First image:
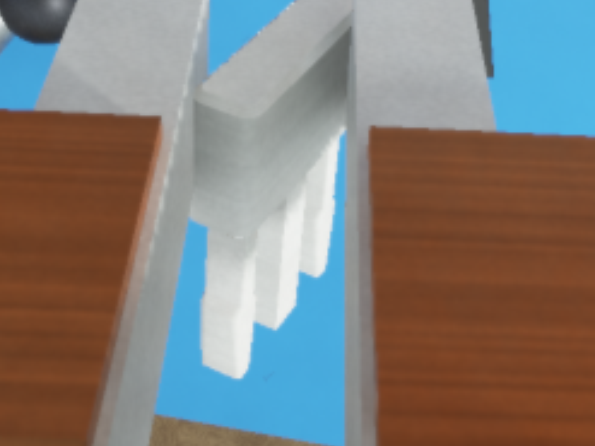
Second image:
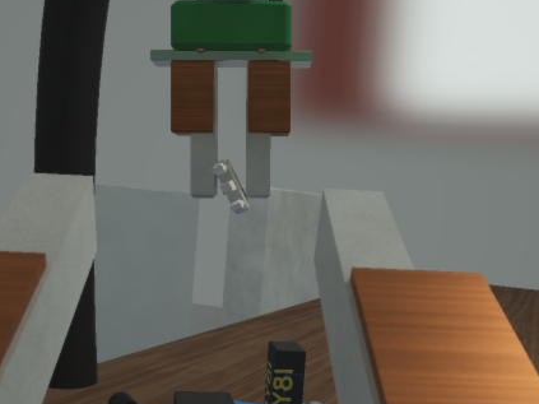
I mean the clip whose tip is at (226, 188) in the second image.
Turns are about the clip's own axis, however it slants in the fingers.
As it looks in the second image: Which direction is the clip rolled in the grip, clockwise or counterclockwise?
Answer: counterclockwise
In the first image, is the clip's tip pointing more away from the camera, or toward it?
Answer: away
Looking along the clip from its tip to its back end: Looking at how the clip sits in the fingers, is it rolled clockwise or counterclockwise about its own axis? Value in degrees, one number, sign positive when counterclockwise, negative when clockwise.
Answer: 26
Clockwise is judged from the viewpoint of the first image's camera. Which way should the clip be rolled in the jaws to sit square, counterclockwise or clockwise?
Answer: counterclockwise
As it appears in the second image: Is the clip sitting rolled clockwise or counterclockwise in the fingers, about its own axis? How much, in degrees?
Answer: counterclockwise, 26 degrees
